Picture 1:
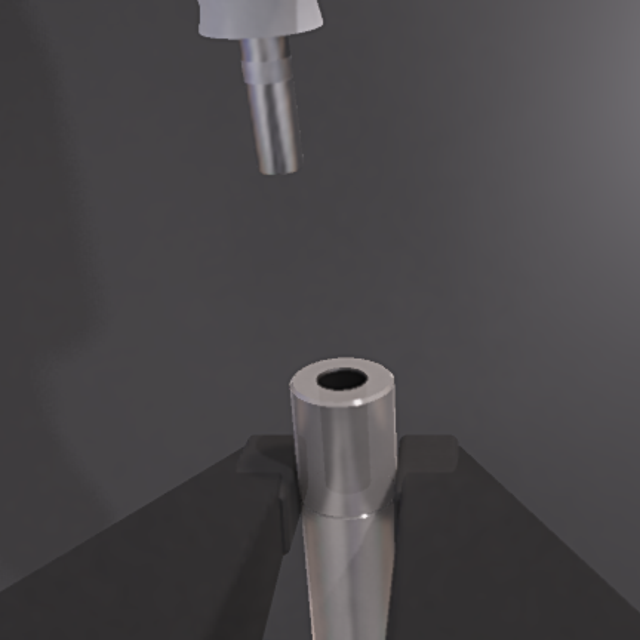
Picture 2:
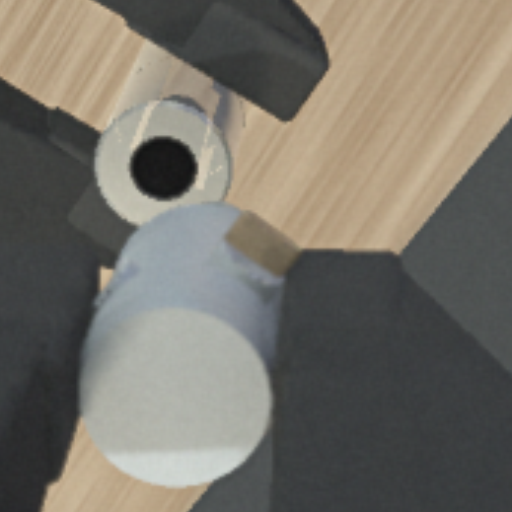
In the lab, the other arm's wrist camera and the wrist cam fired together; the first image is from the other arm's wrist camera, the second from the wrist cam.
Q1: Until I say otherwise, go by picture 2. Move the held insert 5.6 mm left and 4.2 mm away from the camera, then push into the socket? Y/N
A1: No. Tilt the held insert's tail end 3 degrees away from the camera, pivoting on its tip. Then make that move, and slide it straight in.
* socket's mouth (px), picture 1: (342,378)
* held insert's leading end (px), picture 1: (280,168)
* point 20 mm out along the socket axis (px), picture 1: (331,210)
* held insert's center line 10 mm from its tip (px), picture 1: (267,71)
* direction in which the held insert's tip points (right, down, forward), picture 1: [0.05, 0.85, 0.53]
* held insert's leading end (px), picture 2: (217,231)
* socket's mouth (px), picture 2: (163,168)
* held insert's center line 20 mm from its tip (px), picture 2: (195,316)
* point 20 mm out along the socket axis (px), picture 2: (137,245)
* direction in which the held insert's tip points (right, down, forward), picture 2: [-0.01, -0.28, 0.96]
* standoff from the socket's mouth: 23.5 mm
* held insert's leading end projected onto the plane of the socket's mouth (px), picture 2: (237,142)
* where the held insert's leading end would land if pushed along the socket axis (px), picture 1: (297,364)
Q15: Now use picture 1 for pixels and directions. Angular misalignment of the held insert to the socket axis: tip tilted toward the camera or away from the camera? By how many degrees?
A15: 1 degree away
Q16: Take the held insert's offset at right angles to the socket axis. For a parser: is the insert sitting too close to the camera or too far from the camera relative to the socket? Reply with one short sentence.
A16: It is too far from the camera.
